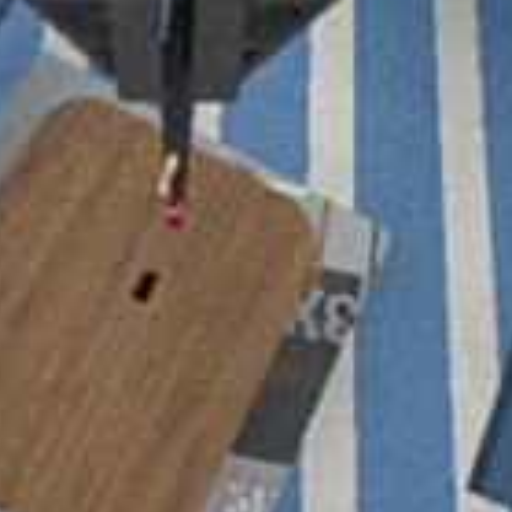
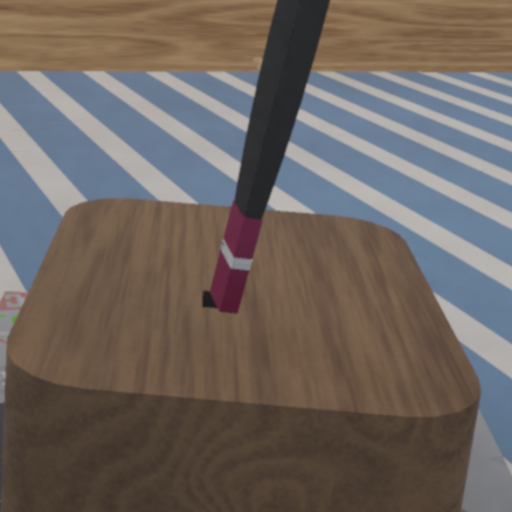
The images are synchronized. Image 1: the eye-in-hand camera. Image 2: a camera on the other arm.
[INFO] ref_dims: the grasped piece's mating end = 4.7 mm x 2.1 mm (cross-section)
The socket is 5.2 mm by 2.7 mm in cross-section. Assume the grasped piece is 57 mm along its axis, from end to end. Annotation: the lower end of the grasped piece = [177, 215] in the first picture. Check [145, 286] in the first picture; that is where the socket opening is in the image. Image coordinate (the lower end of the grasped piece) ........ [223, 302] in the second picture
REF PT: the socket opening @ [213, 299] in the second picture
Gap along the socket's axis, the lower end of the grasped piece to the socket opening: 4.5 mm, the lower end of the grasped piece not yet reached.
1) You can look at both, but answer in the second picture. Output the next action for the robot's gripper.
Swing the grasped piece's upper end 8° to the left and 3° away from the viewer, pivoting on its tip. Twist it 14° clockwise, as seen from its upper end. Shift the grasped piece 1 mm to the left and 11 mm away from the viewer. Then slide it straight in.
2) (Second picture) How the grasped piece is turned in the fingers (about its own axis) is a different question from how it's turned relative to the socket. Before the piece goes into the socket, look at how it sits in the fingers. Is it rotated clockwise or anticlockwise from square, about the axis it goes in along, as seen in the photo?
It's rotated clockwise from square.
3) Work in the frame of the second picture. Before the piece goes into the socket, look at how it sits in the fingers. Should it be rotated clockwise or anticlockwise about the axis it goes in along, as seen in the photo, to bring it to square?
It should be rotated anticlockwise.
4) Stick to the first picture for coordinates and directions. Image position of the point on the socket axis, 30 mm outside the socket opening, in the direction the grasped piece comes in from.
[164, 229]
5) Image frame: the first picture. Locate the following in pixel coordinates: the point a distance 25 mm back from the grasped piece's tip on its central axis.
[178, 137]
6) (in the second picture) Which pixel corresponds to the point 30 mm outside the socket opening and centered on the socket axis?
[234, 59]
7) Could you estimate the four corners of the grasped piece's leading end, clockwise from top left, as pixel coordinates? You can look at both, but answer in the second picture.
[209, 291], [227, 293], [237, 314], [219, 312]
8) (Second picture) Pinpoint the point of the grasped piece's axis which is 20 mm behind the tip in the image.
[267, 136]
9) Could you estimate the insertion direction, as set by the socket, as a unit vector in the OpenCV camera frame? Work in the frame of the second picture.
[-0.07, 0.96, 0.26]
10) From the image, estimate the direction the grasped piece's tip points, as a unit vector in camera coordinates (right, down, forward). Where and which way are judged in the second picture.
[-0.21, 0.92, 0.32]
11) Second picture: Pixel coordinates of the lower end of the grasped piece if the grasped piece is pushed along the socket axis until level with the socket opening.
[219, 339]
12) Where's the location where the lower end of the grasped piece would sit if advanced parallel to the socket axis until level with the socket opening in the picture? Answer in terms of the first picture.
[174, 224]
